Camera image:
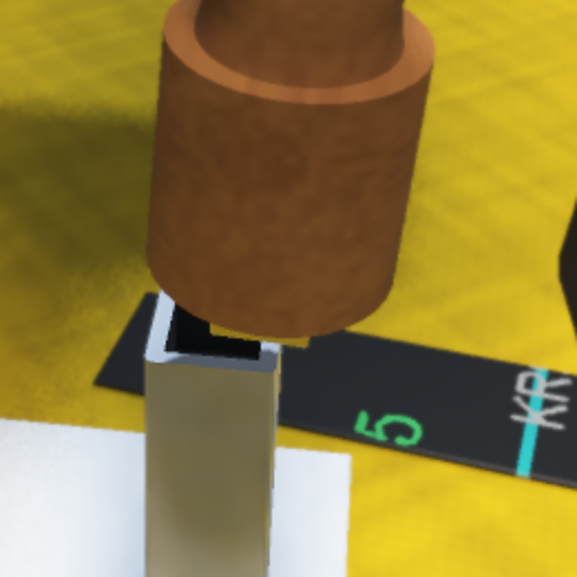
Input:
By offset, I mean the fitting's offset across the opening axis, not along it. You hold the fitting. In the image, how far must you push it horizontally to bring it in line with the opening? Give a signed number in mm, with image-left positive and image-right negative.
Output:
+3.6 mm
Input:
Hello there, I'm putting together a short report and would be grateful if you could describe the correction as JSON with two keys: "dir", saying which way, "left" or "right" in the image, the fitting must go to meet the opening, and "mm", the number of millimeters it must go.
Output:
{"dir": "left", "mm": 3.6}
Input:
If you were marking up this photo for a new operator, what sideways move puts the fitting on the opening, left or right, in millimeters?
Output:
Left, 3.6 mm
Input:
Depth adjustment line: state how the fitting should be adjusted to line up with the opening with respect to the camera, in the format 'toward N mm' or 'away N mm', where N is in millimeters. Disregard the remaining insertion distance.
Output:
away 10.2 mm
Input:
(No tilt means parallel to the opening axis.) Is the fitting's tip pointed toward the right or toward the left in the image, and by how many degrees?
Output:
Toward the left, 4°
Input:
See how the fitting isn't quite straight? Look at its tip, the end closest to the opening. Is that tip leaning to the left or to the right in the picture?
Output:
Left
